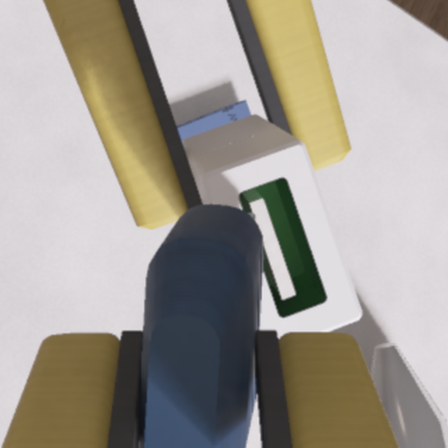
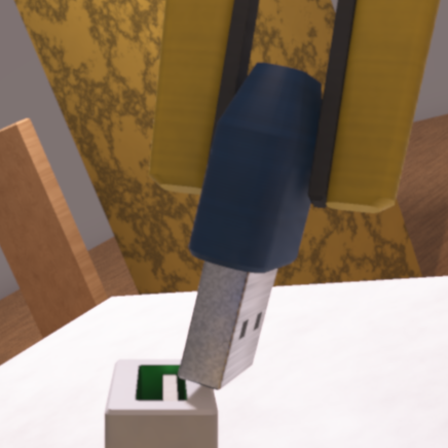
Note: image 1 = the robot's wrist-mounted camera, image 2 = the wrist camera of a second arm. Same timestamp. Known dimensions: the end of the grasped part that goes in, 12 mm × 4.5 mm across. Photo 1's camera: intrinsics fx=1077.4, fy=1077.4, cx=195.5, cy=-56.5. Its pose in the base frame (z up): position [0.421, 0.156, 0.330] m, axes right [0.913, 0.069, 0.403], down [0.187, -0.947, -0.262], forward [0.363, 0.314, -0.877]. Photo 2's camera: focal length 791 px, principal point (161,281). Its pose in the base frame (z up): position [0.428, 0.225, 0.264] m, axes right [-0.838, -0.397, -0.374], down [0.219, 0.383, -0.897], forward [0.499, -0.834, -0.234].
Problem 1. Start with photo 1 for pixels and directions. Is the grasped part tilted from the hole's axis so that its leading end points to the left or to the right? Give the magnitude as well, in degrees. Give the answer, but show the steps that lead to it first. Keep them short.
Leading end at (229,275)
30 mm back along its center line: (181,400)
If it were straight, that would be at (280,380)
The difference has a component of 97.6 px to the left
At about 15.11 px/mm, that's 97.6 / 15.11 = 6.5 mm
Its back end leans asin(6.5 / 30) = 13° that way, so its leading end points to the right
So: right, 13 degrees
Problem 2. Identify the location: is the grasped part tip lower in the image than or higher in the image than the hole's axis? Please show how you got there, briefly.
Leading end at (229,275), hole at (282,247)
Gap along the axis ≈ 0.9 mm
Pushed straight in, it lands at (228,273)
Its miss has a component of 24.8 px toward the bottom of the picture
Scale that way ≈ 10.78 px/mm
Offset = 24.8 / 10.78 = 2.3 mm
So: lower
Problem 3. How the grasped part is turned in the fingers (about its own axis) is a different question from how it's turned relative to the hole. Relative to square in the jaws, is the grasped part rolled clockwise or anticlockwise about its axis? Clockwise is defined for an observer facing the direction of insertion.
clockwise
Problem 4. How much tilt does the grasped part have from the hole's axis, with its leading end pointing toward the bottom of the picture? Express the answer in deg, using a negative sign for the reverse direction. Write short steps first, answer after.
Leading end at (229,275)
30 mm back along its center line: (181,400)
If it were straight, that would be at (280,380)
The difference has a component of 20.3 px toward the bottom of the picture
At about 15.62 px/mm, that's 20.3 / 15.62 = 1.3 mm
Its back end leans asin(1.3 / 30) = 2° that way, so its leading end points toward the top of the picture
So: -2
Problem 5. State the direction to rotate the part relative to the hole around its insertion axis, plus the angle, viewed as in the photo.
counterclockwise, 22°
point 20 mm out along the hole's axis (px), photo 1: (325,301)
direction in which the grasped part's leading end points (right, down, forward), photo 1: [0.14, 0.03, 0.99]
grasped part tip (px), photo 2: (216,371)
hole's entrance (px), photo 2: (161,381)
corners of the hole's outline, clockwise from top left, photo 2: (138,364), (184,364), (187,401), (134,401)
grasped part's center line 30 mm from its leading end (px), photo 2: (290,74)
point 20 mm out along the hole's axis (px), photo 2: (161,182)
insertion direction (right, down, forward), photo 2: [0.00, 0.99, 0.17]
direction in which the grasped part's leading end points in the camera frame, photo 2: [-0.22, 0.96, 0.19]
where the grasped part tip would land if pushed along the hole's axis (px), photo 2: (216,380)
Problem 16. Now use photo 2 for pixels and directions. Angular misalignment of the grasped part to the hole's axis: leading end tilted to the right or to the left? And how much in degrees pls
left, 13 degrees
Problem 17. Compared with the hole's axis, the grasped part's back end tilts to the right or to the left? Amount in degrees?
right, 13 degrees
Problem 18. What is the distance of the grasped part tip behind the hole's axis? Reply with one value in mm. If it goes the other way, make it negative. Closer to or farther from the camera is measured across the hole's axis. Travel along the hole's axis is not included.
+0.7
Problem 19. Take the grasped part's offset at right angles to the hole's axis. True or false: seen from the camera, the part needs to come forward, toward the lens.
True
